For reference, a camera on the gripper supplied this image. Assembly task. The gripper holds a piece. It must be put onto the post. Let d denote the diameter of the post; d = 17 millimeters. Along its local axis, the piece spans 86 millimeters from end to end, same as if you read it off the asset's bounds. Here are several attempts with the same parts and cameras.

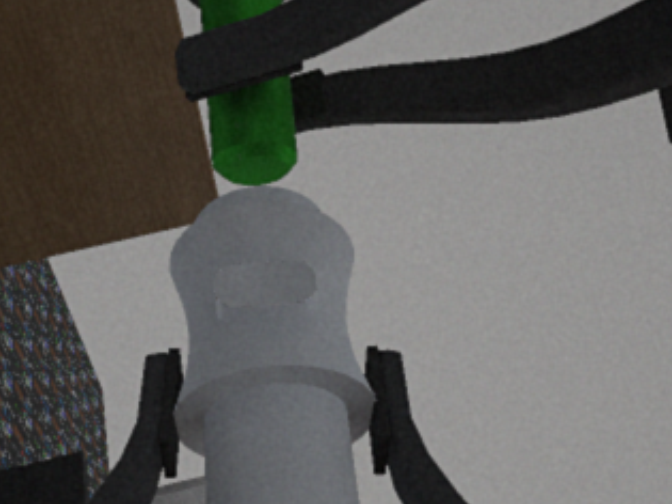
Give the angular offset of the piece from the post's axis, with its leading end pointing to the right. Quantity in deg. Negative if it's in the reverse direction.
0
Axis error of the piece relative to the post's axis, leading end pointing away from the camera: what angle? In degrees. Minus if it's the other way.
19
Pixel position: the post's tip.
(255, 171)
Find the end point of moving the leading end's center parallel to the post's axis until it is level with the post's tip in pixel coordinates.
(255, 186)
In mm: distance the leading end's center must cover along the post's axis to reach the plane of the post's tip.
9.9 mm

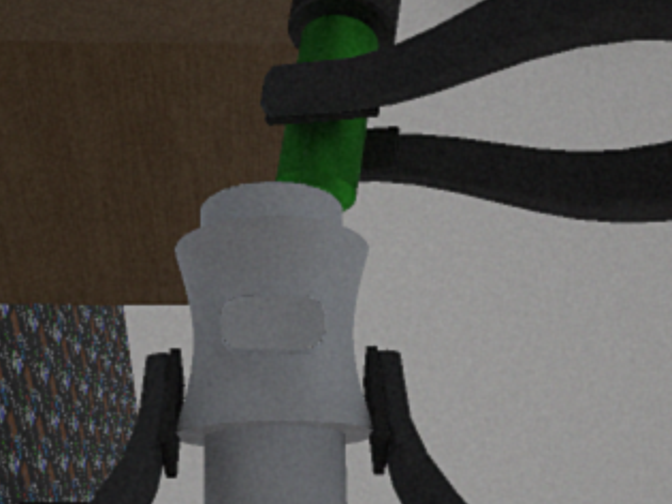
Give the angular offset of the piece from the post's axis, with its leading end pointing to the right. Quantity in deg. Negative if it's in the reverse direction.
-10
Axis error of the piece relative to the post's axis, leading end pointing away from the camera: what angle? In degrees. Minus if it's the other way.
-6
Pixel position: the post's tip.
(313, 202)
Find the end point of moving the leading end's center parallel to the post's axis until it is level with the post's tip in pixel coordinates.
(278, 173)
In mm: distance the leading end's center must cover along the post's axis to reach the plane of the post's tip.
8.5 mm

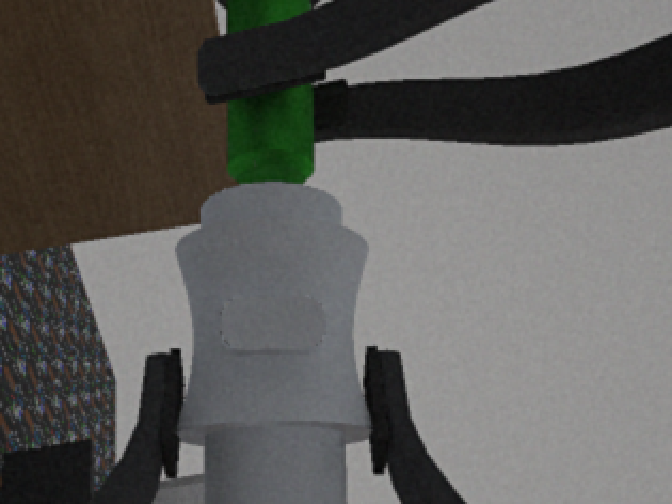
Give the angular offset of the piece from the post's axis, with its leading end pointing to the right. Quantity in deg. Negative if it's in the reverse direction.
0
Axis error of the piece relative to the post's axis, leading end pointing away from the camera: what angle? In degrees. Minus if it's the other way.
0
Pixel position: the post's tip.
(271, 179)
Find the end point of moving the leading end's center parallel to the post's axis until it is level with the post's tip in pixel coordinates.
(271, 179)
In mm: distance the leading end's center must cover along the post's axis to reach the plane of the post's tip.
6.6 mm

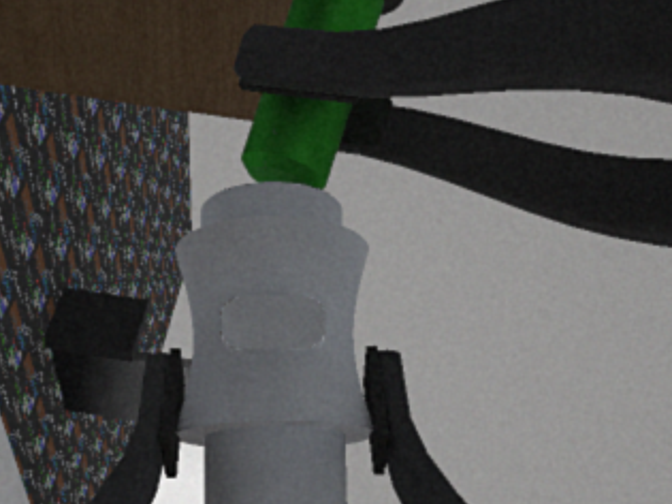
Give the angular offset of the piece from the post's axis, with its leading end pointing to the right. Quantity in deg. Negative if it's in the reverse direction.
-17
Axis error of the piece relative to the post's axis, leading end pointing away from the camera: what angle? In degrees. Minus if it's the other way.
8
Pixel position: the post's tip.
(280, 181)
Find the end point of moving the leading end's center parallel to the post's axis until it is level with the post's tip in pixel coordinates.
(279, 185)
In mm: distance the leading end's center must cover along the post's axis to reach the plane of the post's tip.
5.3 mm

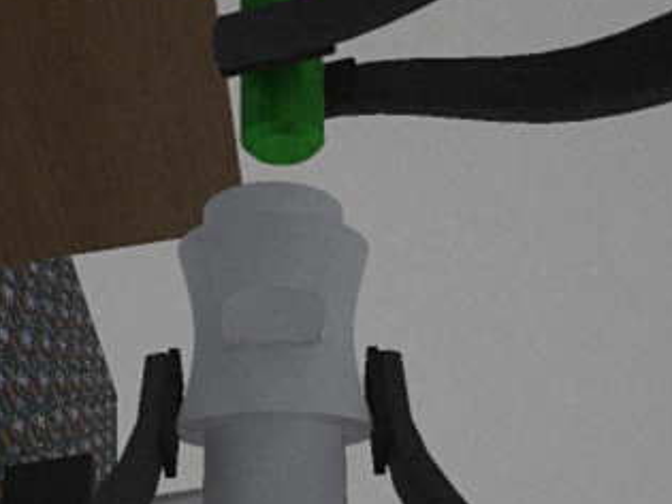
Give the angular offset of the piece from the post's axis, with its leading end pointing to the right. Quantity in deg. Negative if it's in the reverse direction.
0
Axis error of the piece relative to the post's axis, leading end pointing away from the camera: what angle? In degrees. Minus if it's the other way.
2
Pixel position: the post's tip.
(282, 150)
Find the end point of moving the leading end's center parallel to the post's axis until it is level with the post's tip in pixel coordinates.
(272, 142)
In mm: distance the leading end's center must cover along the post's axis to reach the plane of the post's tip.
15.1 mm

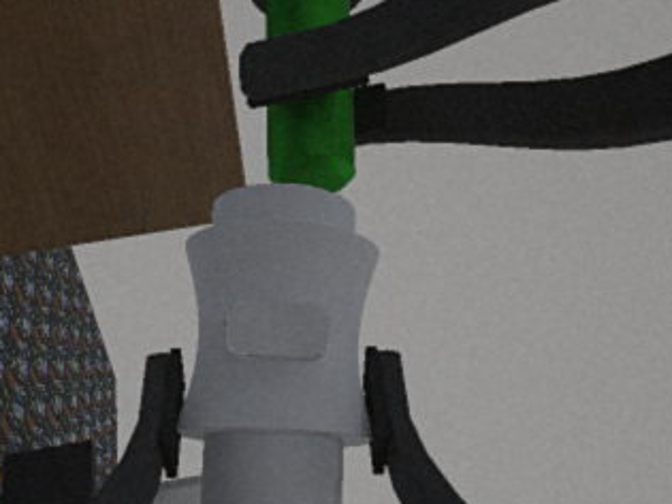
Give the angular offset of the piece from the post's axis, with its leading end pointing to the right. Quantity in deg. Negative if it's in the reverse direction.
3
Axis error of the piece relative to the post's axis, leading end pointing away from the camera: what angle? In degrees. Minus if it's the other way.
-3
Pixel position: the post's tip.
(311, 183)
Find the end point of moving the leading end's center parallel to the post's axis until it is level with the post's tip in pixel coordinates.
(283, 182)
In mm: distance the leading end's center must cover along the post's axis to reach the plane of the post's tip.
5.5 mm

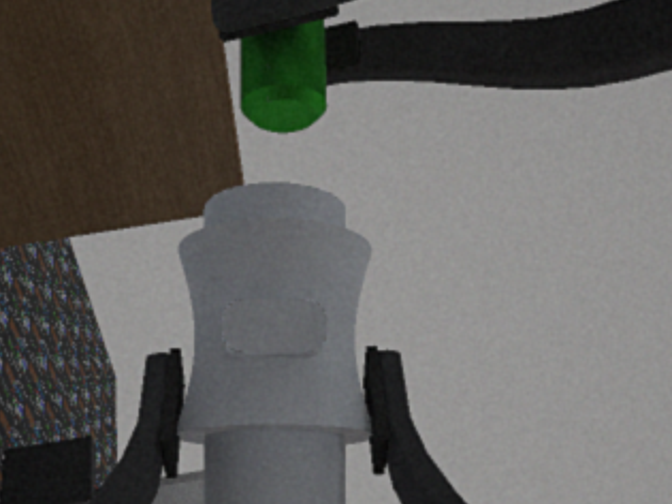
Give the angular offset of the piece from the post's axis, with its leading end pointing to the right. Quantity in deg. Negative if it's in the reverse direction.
1
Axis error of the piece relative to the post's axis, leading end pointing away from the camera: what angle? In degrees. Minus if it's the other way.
-1
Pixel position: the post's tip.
(283, 117)
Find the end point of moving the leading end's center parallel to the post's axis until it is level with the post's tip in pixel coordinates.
(273, 116)
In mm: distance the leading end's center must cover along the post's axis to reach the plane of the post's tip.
19.6 mm

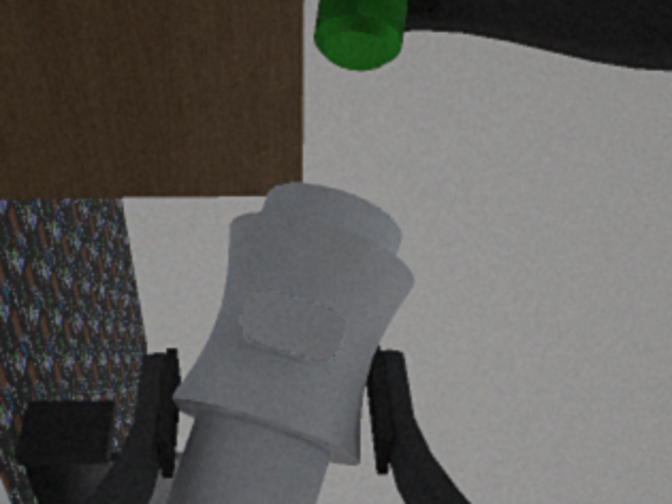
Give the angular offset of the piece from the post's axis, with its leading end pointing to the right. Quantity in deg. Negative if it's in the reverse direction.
10
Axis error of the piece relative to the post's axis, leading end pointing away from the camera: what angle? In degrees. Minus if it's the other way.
0
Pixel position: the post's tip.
(356, 51)
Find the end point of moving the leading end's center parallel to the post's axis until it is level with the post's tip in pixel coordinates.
(353, 71)
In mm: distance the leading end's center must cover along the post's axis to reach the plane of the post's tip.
30.9 mm
